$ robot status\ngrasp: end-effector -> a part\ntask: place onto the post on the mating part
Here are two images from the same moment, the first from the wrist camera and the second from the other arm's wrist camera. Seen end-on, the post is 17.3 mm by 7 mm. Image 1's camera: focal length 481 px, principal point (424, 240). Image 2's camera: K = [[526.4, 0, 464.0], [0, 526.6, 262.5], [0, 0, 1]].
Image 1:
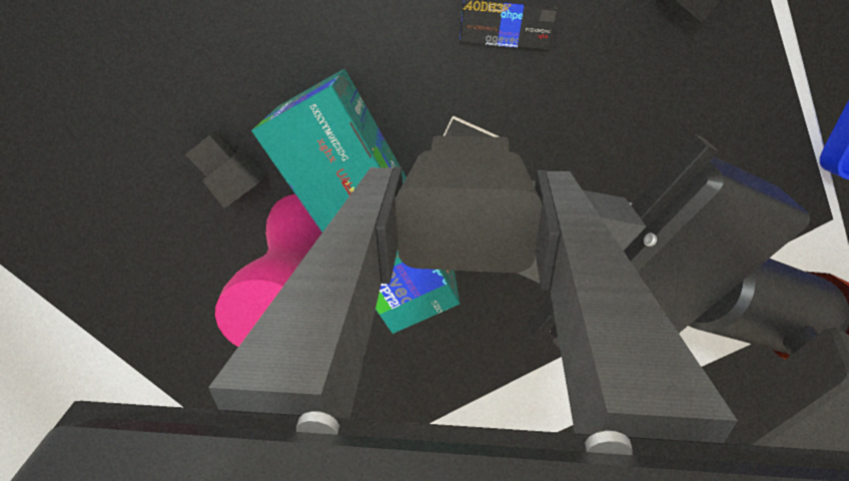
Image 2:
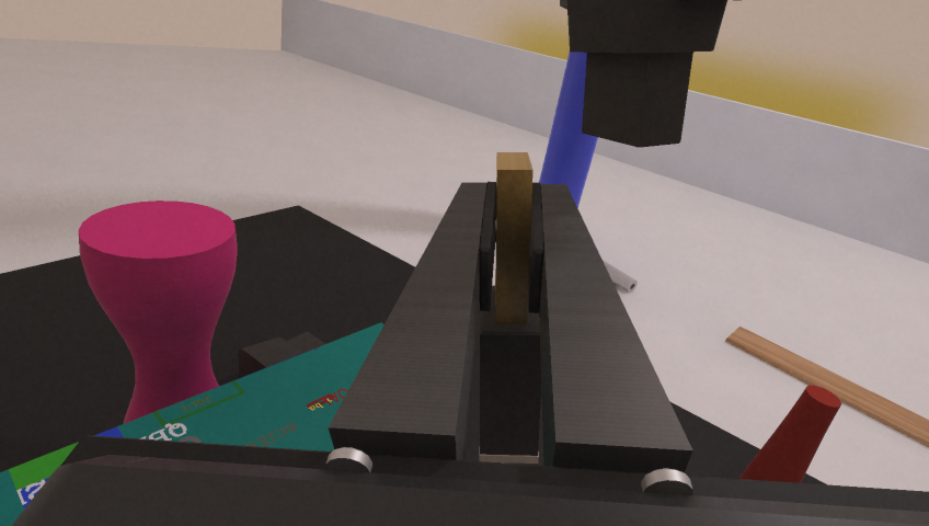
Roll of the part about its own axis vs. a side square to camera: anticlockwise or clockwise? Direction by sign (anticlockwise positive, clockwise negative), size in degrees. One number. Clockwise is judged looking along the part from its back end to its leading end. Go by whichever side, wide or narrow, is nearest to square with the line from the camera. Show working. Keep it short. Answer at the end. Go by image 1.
Across its leading end, its midline runs from (433, 153) to (506, 154)
Square to the camera, that would run from (433, 152) to (506, 155)
So it's rolled about 1° anticlockwise
Final answer: +1
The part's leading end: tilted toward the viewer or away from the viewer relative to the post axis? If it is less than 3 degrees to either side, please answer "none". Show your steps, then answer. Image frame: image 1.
If it were straight, the part would be seen about 26° from end-on
It's seen about 26° from end-on
Its back end leans 26 - 26 = 0°
Final answer: none
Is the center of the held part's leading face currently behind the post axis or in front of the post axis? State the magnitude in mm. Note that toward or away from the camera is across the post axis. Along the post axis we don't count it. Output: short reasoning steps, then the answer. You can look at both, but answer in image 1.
Image 1: leading end at (469, 154), post at (467, 229)
Image 2: leading end at (628, 137), post at (513, 160)
Let g be the gap along the axis, d the offset away from image 1's camera, and s the offset to the right in image 1
s ≈ -0.2 mm
In image 1 it looks -22.5 mm out along the axis: 0.57 g + 0.82 d = -22.5
In image 2 it looks 5.2 mm out along the axis: 0.98 g - 0.09 d - 0.19 s = 5.2
Solving: g = 2.6 mm, d = -29.2 mm
Final answer: 29.2 mm in front
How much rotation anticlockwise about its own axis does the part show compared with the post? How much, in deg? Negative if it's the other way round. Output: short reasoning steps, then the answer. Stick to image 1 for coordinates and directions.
Across its leading end, its midline runs from (433, 153) to (506, 154)
Matched to the post, that would run from (436, 139) to (502, 168)
So it's rolled about 24° anticlockwise
Final answer: +24
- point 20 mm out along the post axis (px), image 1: (466, 267)
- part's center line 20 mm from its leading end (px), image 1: (468, 187)
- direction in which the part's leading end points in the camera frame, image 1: [0.10, -0.59, 0.80]
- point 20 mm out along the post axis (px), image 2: (515, 59)
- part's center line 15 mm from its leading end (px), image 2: (635, 67)
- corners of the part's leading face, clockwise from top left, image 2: (580, 133), (619, 129), (682, 143), (638, 147)
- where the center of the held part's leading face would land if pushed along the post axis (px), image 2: (626, 148)
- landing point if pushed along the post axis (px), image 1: (470, 150)
